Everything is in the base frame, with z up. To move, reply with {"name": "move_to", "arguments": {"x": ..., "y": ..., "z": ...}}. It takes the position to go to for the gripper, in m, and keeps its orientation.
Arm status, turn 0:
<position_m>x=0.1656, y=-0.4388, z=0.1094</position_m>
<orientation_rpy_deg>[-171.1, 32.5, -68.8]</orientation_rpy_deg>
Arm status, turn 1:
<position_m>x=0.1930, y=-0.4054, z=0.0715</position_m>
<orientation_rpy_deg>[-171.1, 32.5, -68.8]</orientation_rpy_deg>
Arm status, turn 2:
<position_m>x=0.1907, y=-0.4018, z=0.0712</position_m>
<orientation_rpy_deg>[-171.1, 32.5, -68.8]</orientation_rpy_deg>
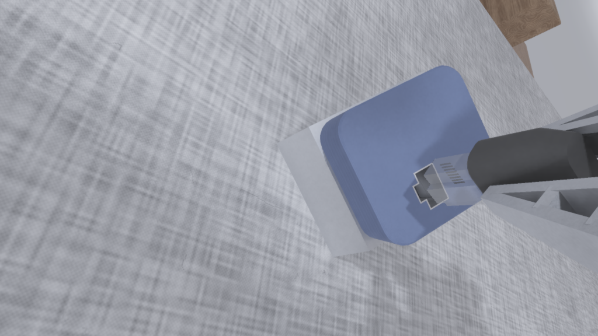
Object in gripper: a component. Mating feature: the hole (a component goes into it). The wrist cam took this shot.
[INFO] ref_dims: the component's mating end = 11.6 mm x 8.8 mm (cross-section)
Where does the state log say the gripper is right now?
x=0.1907, y=-0.4018, z=0.0712
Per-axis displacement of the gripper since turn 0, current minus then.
x=0.0251, y=0.0370, z=-0.0382
